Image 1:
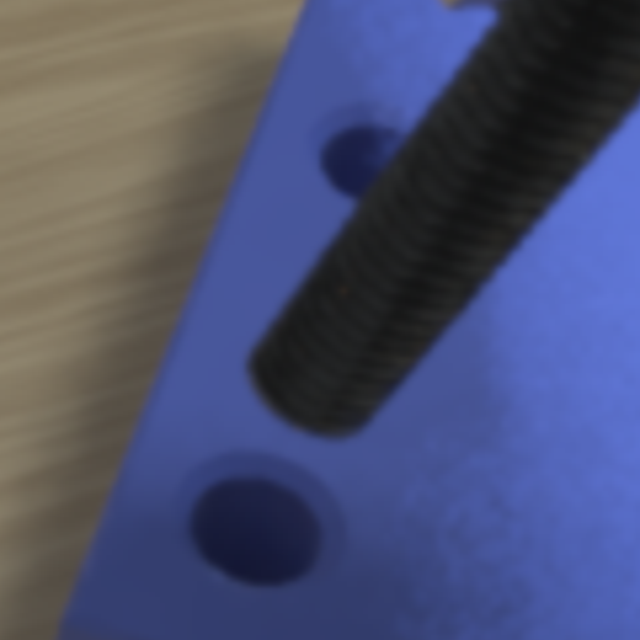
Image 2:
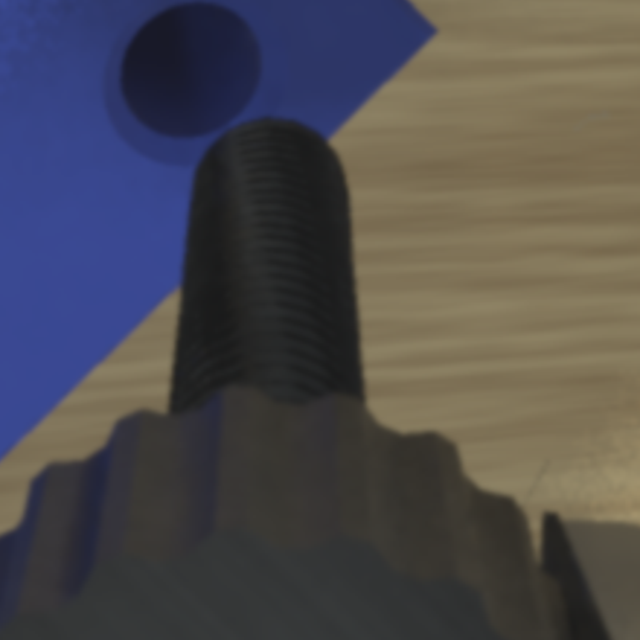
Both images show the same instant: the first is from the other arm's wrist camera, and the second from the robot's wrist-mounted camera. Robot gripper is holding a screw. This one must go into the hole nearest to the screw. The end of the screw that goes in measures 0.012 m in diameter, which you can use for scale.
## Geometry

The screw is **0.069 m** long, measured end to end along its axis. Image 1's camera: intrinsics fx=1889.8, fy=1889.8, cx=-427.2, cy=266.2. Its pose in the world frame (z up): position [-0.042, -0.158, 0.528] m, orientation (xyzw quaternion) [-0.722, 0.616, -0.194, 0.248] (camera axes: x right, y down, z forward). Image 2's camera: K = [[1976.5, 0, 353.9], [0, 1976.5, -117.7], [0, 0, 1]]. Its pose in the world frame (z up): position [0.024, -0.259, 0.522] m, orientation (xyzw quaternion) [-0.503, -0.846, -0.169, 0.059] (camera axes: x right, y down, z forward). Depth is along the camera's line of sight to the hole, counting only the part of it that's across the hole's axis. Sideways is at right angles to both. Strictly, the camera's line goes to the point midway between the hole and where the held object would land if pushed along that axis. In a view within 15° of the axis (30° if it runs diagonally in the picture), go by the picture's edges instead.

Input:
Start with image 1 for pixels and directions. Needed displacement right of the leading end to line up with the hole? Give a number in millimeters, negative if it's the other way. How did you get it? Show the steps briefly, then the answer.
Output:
Leading end at (306, 388), hole at (259, 520)
Gap along the axis ≈ 22.4 mm
Pushed straight in, it lands at (259, 520)
Its miss has a component of 0.1 px right
Scale that way ≈ 11.0 px/mm
Offset = 0.1 / 11.0 = 0.0 mm
So: 0.0

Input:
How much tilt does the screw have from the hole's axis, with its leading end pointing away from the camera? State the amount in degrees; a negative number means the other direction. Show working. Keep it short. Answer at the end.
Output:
Leading end at (306, 388)
30 mm back along its center line: (493, 152)
If it were straight, that would be at (388, 162)
The difference has a component of 51.1 px farther from the camera
At about 9.48 px/mm, that's 51.1 / 9.48 = 5.4 mm
Its tail end leans asin(5.4 / 30) = 10° that way, so its leading end points closer to the camera
So: -10

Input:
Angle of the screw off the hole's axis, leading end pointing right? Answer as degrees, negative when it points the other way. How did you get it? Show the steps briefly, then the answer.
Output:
Leading end at (306, 388)
30 mm back along its center line: (493, 152)
If it were straight, that would be at (388, 162)
The difference has a component of 97.2 px right
At about 14.2 px/mm, that's 97.2 / 14.2 = 6.8 mm
Its tail end leans asin(6.8 / 30) = 13° that way, so its leading end points left
So: -13
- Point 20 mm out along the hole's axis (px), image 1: (300, 404)
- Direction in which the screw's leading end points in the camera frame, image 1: [-0.19, 0.65, 0.73]
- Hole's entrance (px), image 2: (197, 78)
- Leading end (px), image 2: (270, 188)
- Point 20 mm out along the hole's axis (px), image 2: (261, 175)
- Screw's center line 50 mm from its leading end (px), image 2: (264, 570)
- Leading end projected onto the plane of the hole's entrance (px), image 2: (197, 78)

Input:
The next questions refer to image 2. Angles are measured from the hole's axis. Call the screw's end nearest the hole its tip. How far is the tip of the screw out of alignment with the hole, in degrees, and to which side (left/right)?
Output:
17 degrees, right
